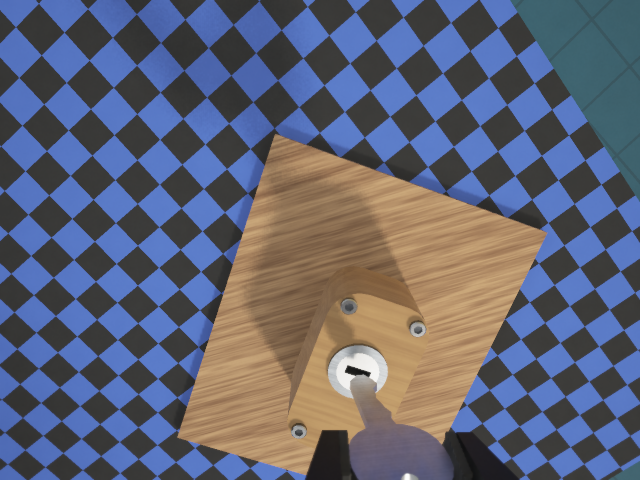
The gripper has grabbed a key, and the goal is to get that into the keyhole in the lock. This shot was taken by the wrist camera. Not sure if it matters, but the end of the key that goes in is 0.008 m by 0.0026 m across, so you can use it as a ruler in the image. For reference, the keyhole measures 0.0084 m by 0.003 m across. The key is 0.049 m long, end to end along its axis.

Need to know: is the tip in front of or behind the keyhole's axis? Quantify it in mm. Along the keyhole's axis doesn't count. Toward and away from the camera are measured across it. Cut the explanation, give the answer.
in front, 0.6 mm
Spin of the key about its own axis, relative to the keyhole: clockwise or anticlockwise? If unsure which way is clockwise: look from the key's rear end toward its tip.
anticlockwise
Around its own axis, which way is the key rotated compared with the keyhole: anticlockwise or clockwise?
anticlockwise
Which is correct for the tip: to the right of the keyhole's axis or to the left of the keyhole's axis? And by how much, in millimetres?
right, 0.4 mm
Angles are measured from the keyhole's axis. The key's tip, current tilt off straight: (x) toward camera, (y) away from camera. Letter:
x
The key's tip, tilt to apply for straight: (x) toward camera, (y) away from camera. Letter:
y
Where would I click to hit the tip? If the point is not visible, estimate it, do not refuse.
[359, 378]
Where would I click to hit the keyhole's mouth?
[357, 372]
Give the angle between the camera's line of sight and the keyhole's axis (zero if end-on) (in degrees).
32°
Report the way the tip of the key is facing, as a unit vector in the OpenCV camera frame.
[-0.18, -0.26, 0.95]
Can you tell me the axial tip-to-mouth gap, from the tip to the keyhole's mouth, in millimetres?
4.7 mm
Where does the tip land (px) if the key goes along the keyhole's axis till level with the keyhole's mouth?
[358, 370]
